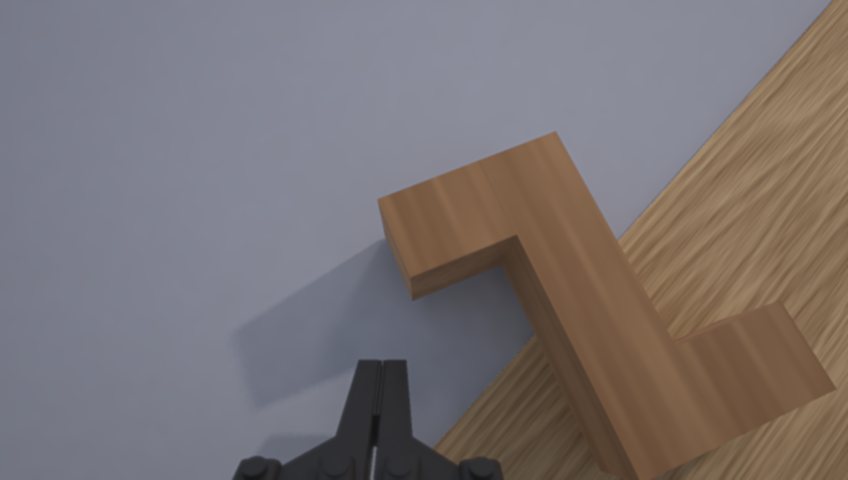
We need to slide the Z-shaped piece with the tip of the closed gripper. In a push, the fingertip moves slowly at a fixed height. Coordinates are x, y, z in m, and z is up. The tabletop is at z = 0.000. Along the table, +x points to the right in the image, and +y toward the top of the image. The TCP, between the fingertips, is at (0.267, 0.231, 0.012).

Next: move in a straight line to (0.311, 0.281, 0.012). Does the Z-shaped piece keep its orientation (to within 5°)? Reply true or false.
false
